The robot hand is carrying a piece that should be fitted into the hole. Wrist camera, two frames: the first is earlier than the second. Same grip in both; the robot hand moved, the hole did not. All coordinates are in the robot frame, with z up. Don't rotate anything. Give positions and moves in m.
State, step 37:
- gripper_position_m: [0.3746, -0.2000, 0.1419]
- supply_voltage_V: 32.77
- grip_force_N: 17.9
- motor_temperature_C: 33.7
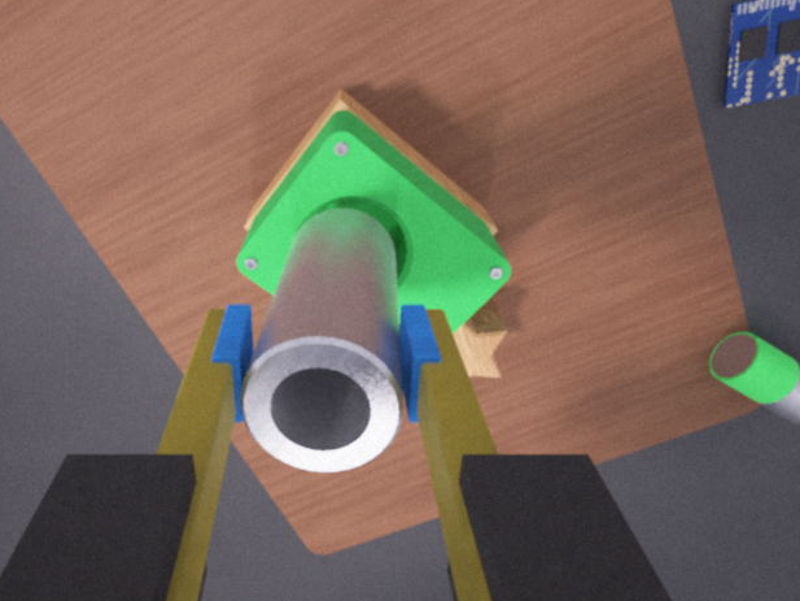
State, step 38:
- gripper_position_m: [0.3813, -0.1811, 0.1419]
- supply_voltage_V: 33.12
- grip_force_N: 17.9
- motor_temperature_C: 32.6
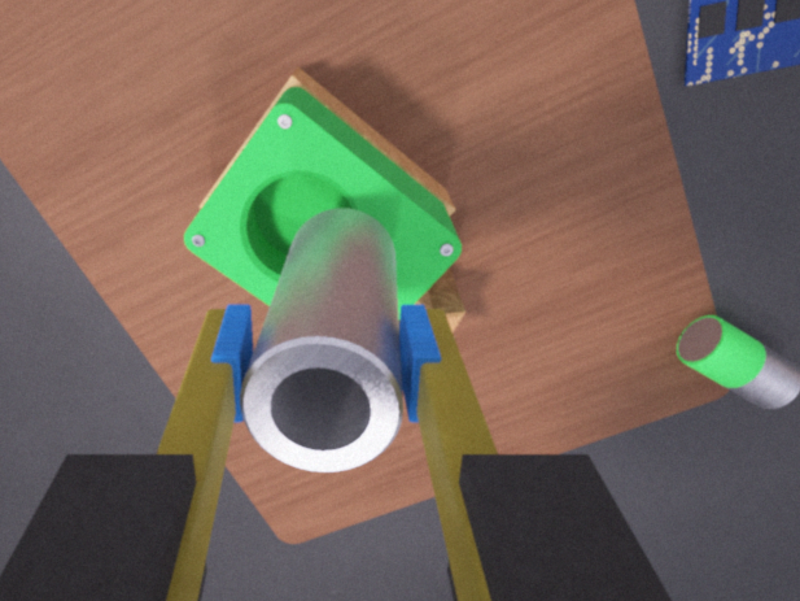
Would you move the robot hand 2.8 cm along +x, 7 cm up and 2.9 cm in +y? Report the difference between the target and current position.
[0.0280, 0.0290, 0.0700]
